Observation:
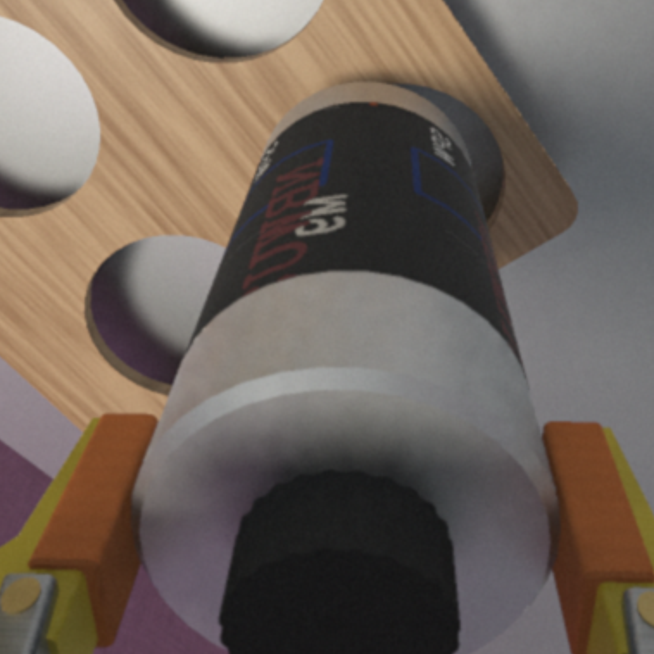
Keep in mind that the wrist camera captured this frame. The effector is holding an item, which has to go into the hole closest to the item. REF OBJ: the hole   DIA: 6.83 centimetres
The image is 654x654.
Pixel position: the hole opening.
(398, 185)
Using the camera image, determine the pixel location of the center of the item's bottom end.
(365, 179)
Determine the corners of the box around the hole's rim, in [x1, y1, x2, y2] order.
[291, 83, 505, 276]
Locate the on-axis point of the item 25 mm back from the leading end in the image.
(363, 219)
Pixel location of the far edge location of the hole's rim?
(396, 276)
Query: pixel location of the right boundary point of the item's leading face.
(464, 180)
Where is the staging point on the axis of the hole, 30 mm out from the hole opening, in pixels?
(399, 232)
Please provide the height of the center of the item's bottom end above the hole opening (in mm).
7.7
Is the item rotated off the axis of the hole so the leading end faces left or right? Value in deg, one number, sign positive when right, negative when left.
0
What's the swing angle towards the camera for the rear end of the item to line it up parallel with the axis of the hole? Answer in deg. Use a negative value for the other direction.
0
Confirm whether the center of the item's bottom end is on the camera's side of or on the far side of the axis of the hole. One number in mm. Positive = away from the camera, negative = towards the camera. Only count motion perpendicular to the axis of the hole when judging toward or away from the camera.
-5.7
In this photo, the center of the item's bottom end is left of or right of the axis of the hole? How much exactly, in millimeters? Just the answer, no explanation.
10.0 mm left
